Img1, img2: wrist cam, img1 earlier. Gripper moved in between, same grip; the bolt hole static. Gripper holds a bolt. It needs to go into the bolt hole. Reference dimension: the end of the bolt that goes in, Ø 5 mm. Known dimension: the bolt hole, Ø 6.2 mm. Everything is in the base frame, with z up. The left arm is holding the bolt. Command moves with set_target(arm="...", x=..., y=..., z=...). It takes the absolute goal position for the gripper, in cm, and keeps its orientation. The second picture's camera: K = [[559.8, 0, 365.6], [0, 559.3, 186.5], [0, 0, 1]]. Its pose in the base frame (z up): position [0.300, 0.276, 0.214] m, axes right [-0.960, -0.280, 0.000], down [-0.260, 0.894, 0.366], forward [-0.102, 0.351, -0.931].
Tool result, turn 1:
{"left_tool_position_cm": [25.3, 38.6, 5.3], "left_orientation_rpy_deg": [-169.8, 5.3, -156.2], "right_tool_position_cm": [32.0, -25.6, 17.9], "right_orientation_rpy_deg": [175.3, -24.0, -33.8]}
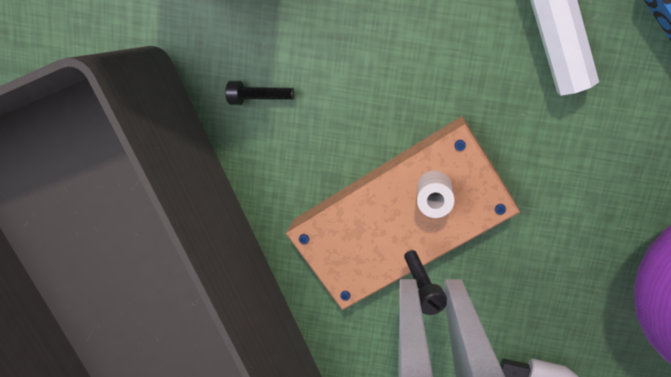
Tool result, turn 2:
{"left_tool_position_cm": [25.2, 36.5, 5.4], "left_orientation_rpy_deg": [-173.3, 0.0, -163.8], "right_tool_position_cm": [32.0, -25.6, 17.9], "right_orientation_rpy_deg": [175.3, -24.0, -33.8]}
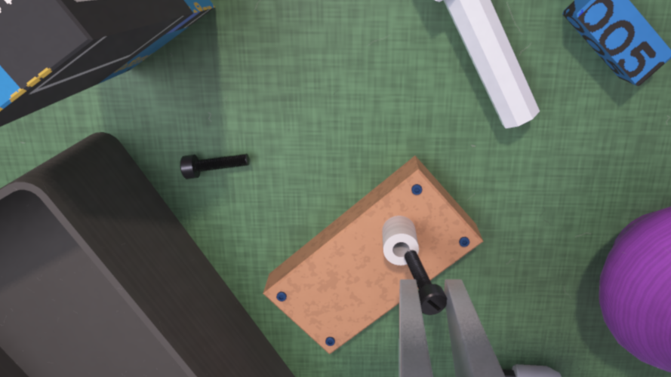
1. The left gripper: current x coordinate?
25.2

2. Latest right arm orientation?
[175.3, -24.0, -33.8]

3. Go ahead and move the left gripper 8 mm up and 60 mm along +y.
set_target(arm="left", x=25.2, y=42.5, z=6.2)
